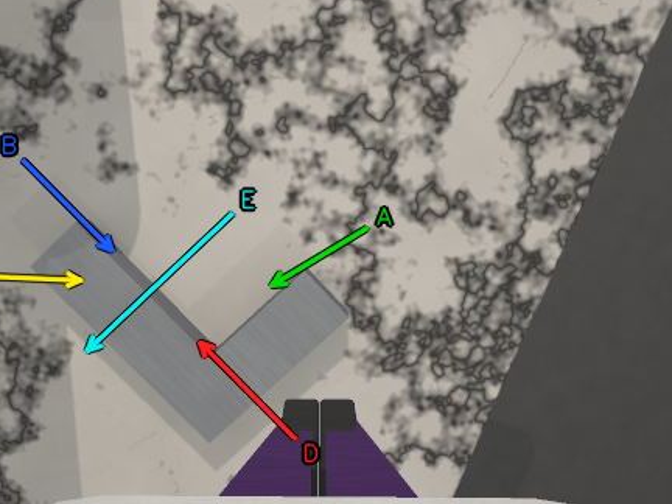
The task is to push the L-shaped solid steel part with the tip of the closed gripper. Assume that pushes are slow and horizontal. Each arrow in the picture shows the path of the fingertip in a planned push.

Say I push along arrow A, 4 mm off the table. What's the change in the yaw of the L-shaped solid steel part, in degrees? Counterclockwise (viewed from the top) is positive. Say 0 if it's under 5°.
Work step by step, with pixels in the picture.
The push goes from (366, 228) to (272, 285).
In the picture, it goes mostly left.
The center of mass is at (194, 332).
The push's line passes through the center of mass.
Pushing left, through the center of mass, slides it with almost no turn.
Answer: 0
